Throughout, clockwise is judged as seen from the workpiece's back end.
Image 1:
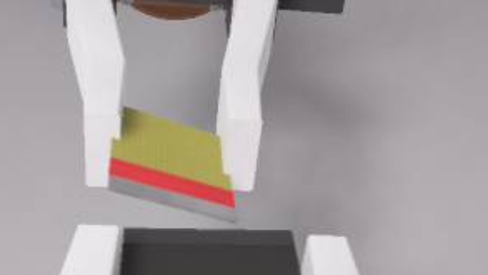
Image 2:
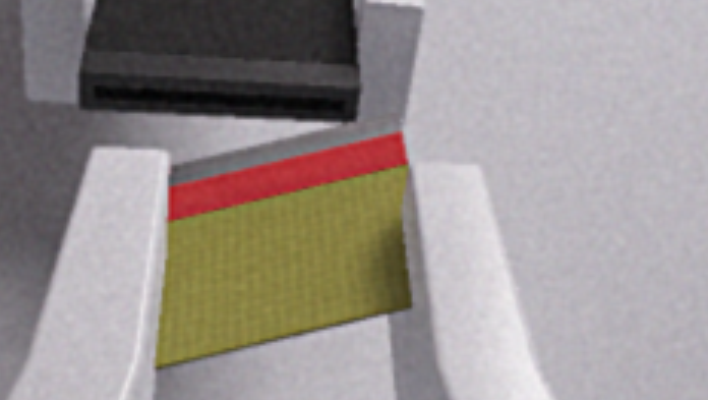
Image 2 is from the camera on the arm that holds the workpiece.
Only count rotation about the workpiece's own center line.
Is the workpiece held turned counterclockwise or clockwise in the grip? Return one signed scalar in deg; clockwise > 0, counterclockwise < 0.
-19.2
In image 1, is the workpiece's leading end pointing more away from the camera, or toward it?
Toward
